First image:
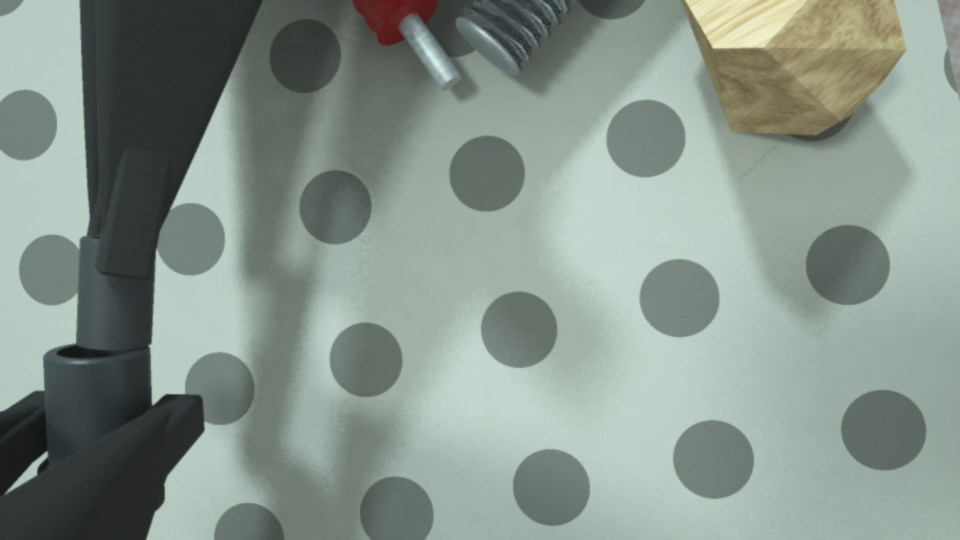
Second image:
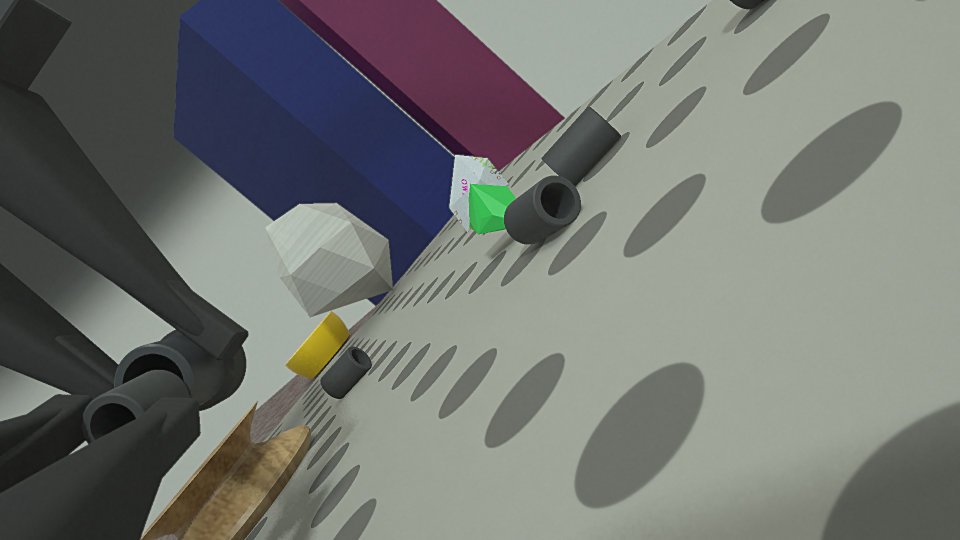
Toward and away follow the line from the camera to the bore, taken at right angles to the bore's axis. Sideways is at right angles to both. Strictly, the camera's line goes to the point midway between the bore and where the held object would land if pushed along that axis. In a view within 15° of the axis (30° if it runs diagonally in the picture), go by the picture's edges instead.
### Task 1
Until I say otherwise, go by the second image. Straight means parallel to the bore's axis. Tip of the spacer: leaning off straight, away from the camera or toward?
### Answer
Toward
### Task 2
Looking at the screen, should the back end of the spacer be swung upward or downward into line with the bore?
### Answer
upward
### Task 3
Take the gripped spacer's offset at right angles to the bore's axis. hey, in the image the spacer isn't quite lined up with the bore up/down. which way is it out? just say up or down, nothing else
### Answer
down
